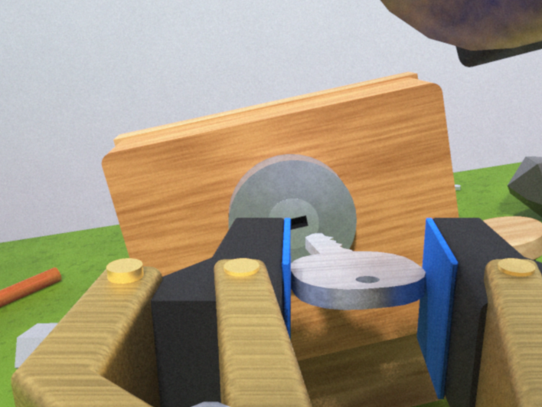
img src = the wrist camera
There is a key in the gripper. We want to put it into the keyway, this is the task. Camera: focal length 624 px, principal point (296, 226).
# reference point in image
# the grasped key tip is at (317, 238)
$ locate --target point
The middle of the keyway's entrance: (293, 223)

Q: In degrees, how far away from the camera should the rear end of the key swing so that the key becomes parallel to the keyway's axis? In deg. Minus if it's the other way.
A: 2
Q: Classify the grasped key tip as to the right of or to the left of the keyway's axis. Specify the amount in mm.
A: Right, 4 mm
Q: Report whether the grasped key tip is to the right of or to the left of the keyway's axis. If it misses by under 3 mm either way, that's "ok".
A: Right
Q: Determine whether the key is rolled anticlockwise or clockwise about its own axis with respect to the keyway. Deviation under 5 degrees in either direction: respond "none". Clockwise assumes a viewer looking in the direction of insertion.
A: Clockwise
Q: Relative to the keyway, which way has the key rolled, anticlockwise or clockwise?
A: Clockwise
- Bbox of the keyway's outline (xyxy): [277, 215, 308, 232]
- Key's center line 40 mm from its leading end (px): (372, 294)
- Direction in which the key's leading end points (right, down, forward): [-0.19, -0.21, 0.96]
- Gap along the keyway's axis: 13 mm
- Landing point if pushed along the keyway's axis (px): (310, 222)
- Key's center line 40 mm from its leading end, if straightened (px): (348, 313)
